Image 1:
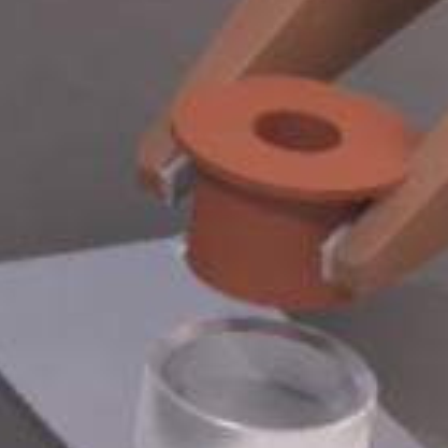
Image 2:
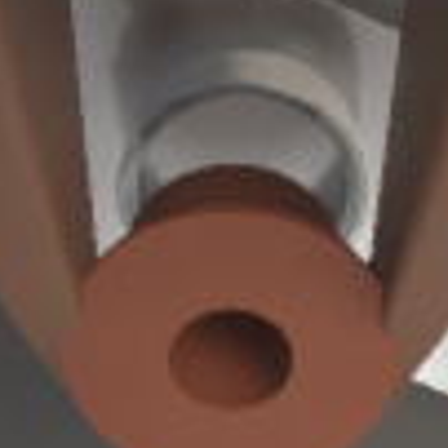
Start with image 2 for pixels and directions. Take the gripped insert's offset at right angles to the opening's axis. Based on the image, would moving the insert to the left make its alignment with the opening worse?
Yes
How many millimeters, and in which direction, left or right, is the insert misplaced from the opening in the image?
1.2 mm, left
